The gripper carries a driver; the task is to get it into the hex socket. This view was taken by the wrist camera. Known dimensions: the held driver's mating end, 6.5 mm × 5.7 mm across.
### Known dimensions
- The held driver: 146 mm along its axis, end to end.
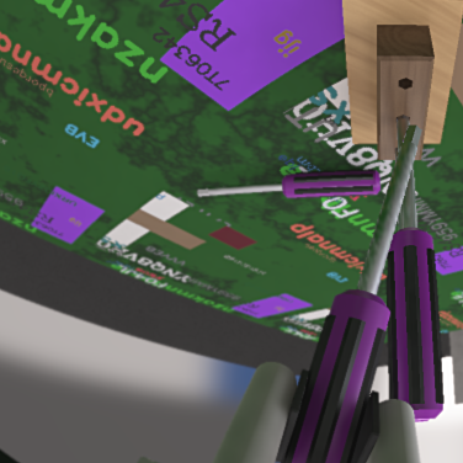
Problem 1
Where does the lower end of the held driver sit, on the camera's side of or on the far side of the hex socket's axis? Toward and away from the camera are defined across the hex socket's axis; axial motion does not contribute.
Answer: camera's side
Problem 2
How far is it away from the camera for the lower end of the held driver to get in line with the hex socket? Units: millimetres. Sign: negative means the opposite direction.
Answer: 2
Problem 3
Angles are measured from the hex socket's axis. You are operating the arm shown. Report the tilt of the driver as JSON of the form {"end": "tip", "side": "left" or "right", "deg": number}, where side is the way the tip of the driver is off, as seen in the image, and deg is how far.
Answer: {"end": "tip", "side": "right", "deg": 15.6}
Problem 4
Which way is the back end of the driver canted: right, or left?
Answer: It's canted left.
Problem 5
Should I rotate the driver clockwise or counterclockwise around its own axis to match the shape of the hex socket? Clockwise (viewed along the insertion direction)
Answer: counterclockwise
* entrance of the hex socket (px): (405, 83)
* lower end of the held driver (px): (414, 129)
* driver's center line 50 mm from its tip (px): (382, 235)
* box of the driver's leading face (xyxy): [407, 124, 421, 134]
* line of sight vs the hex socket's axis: 40.5°
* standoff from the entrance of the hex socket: 31 mm
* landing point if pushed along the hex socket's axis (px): (409, 80)
